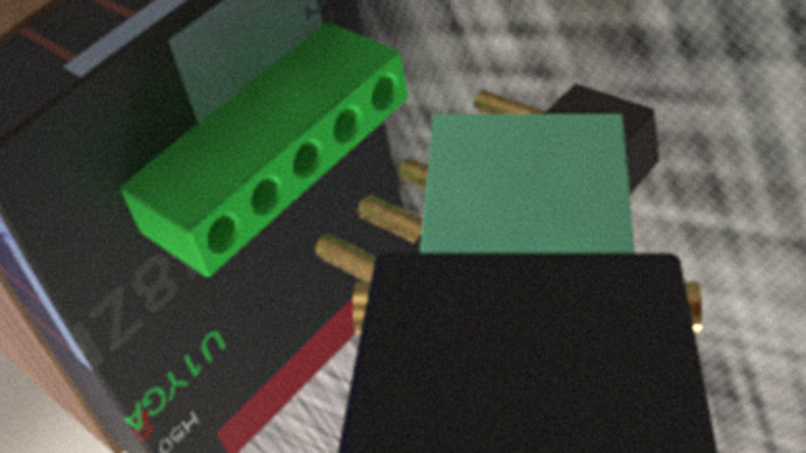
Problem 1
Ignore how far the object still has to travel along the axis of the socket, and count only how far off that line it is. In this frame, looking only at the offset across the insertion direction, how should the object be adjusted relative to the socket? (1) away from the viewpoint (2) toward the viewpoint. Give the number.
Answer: 2
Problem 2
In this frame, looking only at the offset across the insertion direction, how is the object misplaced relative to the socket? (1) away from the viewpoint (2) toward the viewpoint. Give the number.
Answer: 1
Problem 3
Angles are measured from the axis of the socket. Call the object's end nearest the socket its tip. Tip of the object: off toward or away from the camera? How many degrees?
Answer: Away, 4.5°
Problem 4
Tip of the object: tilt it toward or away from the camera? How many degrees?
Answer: Toward, 4.5°
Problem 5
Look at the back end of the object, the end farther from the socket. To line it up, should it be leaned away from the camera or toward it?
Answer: Away
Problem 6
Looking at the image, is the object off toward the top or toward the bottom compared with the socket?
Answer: It's off toward the top of the image.
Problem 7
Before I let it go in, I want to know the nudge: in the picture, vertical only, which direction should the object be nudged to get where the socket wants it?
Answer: Down
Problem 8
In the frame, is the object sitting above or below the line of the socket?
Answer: Above
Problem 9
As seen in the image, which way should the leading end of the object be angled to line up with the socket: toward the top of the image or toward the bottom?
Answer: top
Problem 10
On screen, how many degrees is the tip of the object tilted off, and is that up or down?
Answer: 1.8°, down
